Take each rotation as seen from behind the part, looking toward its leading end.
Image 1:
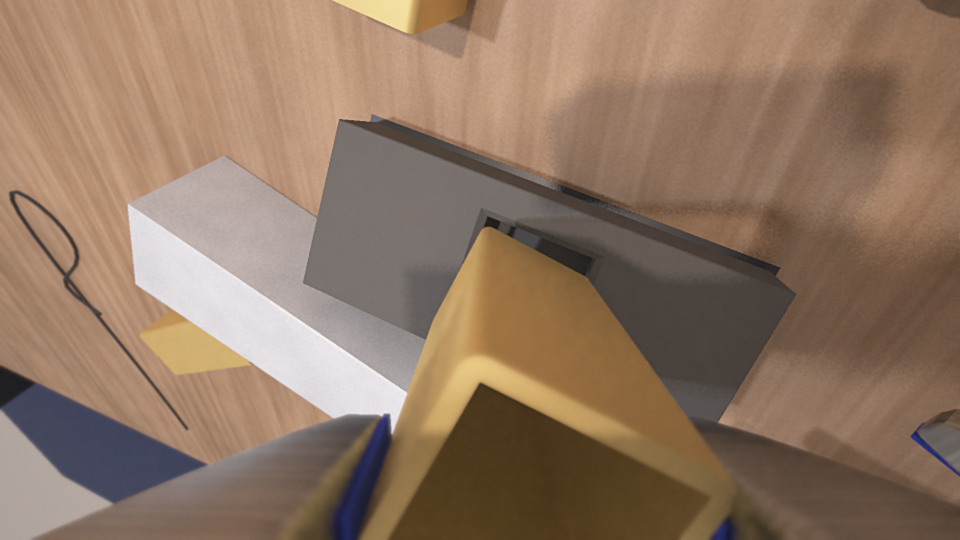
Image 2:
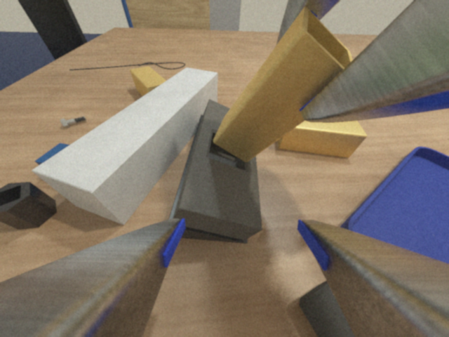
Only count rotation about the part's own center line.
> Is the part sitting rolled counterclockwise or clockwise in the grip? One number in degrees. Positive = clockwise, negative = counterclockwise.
28.6

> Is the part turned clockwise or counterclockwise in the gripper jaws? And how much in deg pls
clockwise, 28.6°
